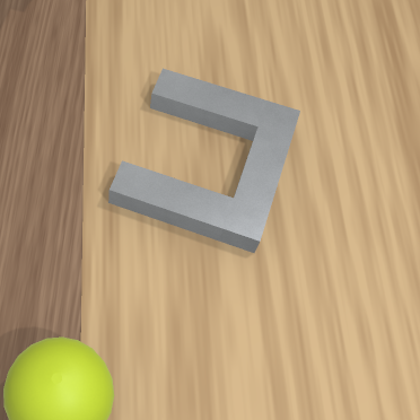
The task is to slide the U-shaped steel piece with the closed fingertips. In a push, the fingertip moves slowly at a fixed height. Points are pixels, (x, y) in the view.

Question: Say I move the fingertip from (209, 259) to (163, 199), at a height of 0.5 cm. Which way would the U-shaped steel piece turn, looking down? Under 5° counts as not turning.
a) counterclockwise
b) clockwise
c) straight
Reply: b
